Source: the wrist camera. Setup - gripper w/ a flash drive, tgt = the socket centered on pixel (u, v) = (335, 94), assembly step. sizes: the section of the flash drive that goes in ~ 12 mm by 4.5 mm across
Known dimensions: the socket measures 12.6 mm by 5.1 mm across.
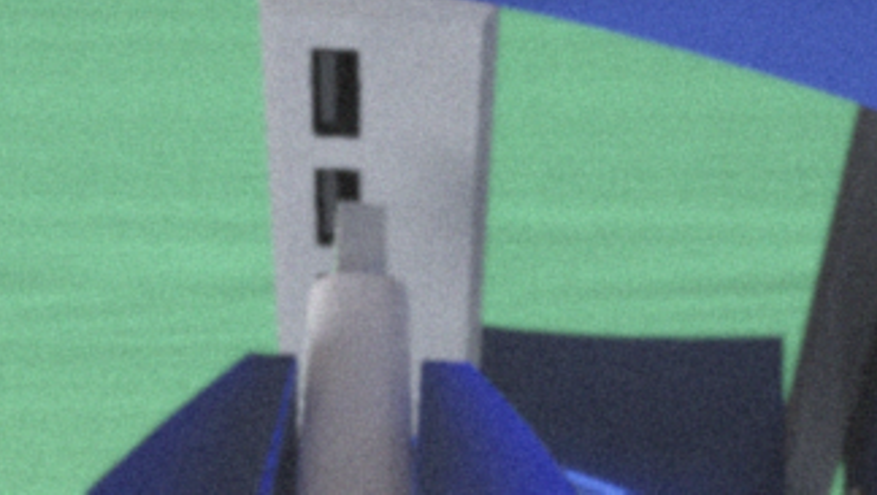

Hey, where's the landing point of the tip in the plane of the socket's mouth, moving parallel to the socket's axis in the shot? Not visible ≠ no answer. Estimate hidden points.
[368, 148]
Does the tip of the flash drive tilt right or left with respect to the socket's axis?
Left
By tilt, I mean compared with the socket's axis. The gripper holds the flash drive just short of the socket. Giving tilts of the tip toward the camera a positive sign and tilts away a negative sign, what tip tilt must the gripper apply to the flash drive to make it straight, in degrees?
+15.1°
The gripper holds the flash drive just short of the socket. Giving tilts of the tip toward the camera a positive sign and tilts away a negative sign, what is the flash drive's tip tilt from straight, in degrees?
-15.1°
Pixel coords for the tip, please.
[357, 254]
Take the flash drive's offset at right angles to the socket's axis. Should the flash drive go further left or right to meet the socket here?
left
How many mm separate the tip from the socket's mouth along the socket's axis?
14 mm
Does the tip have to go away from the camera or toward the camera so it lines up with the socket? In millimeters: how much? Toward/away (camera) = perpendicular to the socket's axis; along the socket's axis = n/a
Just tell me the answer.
Toward, 7 mm
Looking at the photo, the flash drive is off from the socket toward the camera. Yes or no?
No
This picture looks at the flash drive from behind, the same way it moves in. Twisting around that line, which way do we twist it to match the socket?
Counterclockwise.
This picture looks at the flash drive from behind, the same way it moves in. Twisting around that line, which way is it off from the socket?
Clockwise.
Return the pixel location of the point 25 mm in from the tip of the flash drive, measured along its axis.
[352, 448]
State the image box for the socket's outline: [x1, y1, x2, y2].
[309, 47, 361, 139]
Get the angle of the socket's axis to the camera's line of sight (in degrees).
45.5°
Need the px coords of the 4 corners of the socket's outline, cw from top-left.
[309, 47], [360, 49], [361, 139], [312, 137]
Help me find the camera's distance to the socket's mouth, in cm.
15.4 cm
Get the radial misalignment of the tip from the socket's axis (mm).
8 mm
